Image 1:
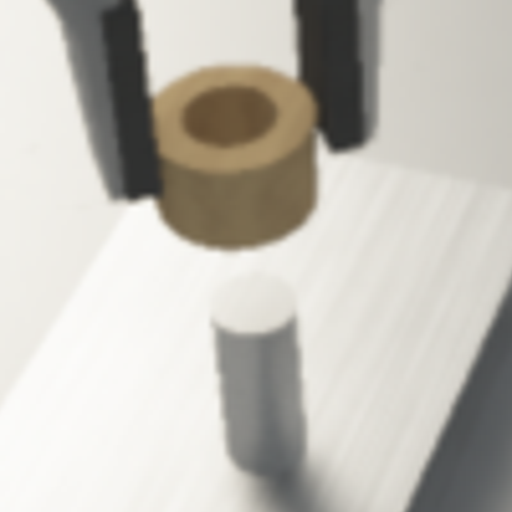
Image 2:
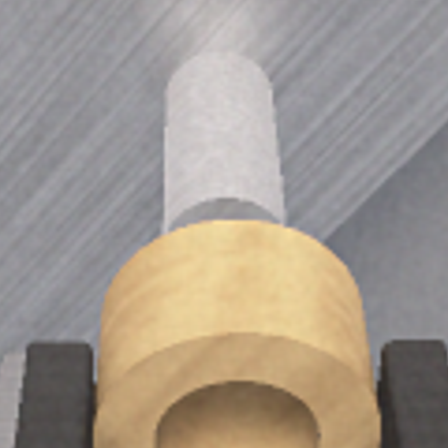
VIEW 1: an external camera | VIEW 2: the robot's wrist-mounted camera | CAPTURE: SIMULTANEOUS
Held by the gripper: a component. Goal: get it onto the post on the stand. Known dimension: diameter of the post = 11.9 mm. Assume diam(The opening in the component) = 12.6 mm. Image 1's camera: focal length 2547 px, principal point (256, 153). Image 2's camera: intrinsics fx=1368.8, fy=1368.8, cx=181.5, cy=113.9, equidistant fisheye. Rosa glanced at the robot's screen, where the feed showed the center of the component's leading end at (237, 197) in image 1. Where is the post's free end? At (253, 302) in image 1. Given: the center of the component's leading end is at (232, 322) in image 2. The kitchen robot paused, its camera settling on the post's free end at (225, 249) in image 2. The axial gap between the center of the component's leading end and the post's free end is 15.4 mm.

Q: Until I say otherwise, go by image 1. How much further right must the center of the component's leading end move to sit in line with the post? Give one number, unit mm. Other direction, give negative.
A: 0.8
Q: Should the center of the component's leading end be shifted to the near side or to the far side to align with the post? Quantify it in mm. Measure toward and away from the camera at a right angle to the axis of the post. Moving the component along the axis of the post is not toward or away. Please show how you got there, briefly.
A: Image 1: leading end at (237, 197), post at (253, 302)
Image 2: leading end at (232, 322), post at (225, 249)
Let g be the gap along the axis, d the offset away from image 1's camera, and s the offset to the right in image 1
s ≈ -0.8 mm
In image 1 it looks 13.9 mm out along the axis: 0.73 g + 0.69 d = 13.9
In image 2 it looks 6.2 mm out along the axis: 0.61 g - 0.77 d + 0.21 s = 6.2
Solving: g = 15.4 mm, d = 3.9 mm
Final answer: 3.9 mm to the near side
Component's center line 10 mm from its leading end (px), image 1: (231, 139)
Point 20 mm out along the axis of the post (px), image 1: (242, 190)
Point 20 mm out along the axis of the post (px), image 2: (231, 394)
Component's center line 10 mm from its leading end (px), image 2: (235, 405)
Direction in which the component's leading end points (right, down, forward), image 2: [0.00, -0.52, 0.85]
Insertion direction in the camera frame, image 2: [0.00, -0.52, 0.85]
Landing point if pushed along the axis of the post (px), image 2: (227, 215)
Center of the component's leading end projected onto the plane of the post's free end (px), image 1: (245, 283)
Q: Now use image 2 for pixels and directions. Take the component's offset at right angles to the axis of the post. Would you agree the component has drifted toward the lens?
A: Yes
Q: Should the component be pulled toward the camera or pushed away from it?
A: pushed
